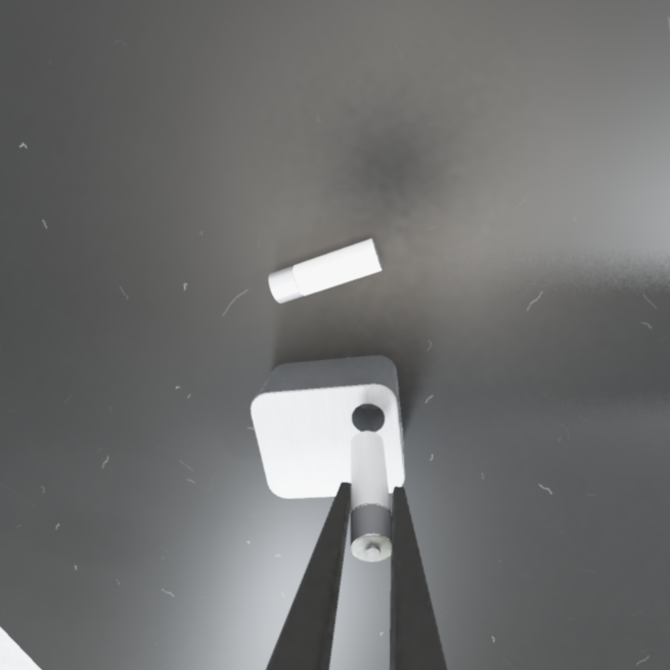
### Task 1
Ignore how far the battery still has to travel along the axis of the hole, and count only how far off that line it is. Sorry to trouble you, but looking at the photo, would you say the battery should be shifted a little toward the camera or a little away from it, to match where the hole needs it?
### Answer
toward
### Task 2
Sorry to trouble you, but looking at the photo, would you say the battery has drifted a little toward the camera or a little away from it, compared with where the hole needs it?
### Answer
away
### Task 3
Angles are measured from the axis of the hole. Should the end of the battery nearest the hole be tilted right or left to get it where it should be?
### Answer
right
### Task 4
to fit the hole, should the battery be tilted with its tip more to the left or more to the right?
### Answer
right
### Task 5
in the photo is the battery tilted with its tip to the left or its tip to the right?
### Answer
left
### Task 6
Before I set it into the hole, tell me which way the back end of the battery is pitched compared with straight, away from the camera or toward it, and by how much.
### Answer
Away from the camera by 9.7°
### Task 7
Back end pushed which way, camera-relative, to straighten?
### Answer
Toward the camera.
